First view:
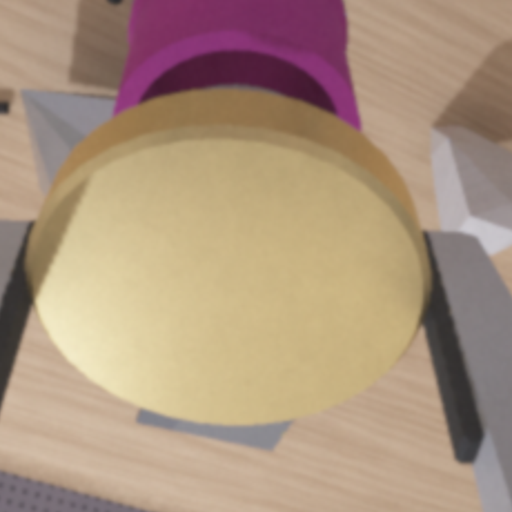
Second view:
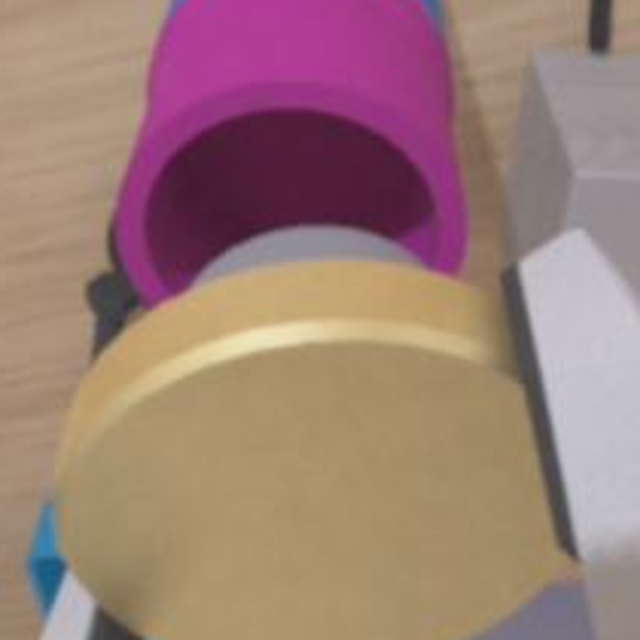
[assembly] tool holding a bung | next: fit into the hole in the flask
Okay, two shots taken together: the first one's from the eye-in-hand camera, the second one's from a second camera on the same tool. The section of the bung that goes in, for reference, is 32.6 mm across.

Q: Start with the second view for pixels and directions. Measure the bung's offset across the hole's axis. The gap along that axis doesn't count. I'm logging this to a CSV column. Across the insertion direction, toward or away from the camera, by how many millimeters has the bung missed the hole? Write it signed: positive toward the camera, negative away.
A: -3.1

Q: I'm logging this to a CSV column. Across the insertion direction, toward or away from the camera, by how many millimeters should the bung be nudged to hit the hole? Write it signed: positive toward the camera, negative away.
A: 3.1

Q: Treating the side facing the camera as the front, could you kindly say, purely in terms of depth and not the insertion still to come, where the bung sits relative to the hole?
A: Behind it

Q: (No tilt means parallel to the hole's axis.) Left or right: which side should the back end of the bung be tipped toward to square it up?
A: Left

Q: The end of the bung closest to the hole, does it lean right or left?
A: It leans left.

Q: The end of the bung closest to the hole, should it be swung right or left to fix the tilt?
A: It should be swung right.

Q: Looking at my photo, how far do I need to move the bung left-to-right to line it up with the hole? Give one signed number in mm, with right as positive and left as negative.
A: -2.9 mm

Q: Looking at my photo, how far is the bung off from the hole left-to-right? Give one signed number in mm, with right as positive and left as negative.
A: +2.9 mm
